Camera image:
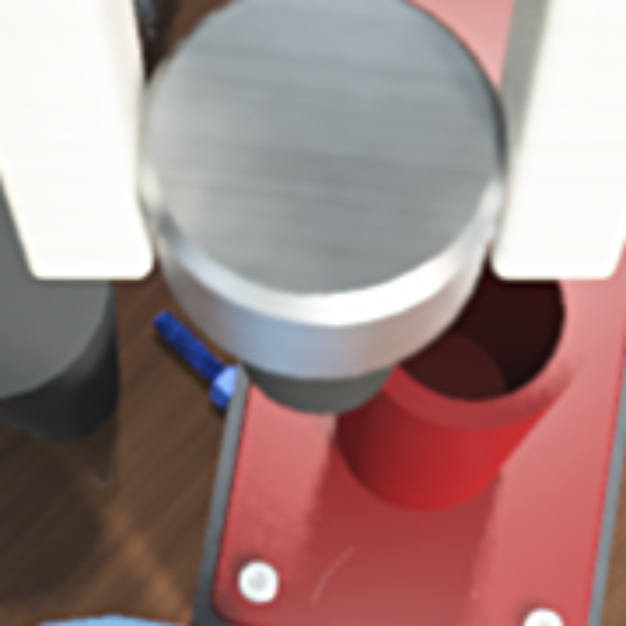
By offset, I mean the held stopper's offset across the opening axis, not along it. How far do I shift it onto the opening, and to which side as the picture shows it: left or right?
12.4 mm to the right

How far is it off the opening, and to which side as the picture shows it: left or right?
12.4 mm to the left

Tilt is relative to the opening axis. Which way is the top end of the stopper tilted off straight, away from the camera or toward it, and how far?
Away from the camera, 4 degrees

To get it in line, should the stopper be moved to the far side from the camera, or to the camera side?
To the far side from the camera, 6.3 mm.

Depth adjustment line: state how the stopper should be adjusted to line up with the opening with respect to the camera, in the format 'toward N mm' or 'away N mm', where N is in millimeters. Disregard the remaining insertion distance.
away 6.3 mm

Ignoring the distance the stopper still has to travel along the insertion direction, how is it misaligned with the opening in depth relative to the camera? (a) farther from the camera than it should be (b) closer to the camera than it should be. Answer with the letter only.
b
